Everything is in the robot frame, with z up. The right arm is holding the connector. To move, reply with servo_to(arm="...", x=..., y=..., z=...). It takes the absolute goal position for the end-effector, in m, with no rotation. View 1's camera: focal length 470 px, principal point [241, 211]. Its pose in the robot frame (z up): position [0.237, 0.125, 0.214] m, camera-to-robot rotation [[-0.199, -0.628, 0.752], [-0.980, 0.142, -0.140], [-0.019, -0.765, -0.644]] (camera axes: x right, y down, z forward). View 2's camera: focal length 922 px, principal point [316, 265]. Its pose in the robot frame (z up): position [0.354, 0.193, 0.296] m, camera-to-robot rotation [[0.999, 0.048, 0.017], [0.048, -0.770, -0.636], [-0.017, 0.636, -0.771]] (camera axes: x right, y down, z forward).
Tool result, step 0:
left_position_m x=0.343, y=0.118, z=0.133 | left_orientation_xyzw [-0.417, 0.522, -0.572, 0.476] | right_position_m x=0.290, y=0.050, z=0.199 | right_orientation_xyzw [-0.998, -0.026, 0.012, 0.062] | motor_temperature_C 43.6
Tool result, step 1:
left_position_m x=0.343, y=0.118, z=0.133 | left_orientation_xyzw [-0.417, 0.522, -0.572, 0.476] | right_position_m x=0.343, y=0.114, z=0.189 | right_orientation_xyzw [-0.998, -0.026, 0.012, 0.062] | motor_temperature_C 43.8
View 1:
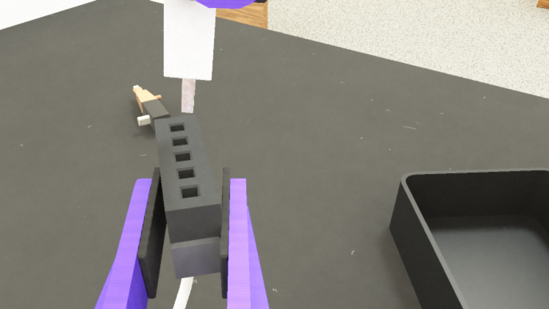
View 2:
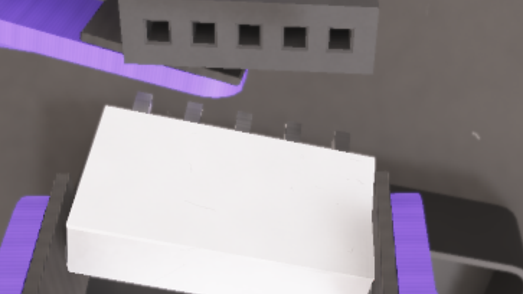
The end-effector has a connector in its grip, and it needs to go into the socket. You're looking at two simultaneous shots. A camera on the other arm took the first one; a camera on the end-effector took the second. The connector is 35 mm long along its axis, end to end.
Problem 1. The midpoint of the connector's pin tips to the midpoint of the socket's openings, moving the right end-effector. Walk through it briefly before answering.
Now at x=0.343, y=0.114, z=0.189
Move by x=-0.001, y=0.004, z=-0.021
x: 0.343 - 0.001 = 0.342
y: 0.114 + 0.004 = 0.118
z: 0.189 - 0.021 = 0.168
So: servo_to(arm="right", x=0.342, y=0.118, z=0.168)
